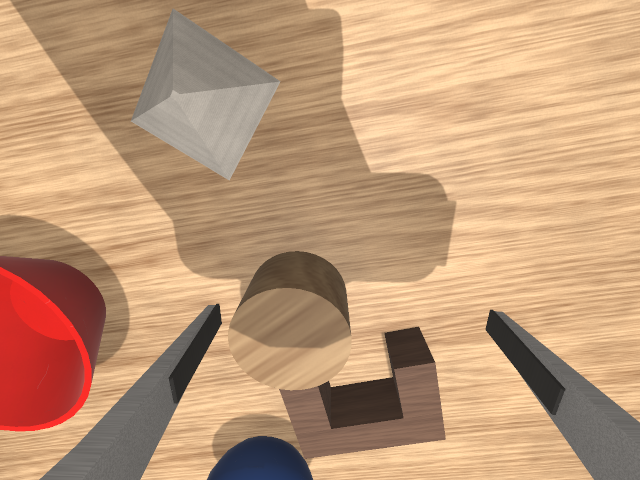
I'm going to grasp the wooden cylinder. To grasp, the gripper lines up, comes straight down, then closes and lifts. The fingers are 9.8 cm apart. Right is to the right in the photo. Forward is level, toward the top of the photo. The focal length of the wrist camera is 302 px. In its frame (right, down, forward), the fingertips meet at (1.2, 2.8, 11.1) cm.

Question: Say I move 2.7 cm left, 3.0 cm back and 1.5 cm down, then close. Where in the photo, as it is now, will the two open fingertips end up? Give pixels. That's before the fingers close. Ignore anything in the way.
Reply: (181, 348) and (397, 354)

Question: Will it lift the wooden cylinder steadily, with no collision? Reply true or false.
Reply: false

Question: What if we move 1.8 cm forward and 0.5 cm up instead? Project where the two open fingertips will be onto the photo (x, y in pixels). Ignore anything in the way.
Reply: (209, 277) and (505, 283)

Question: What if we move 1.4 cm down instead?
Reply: (231, 294) and (470, 299)

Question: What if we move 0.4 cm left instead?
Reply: (211, 313) and (477, 319)

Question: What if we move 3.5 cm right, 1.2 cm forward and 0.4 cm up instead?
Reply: (312, 292) and (603, 299)
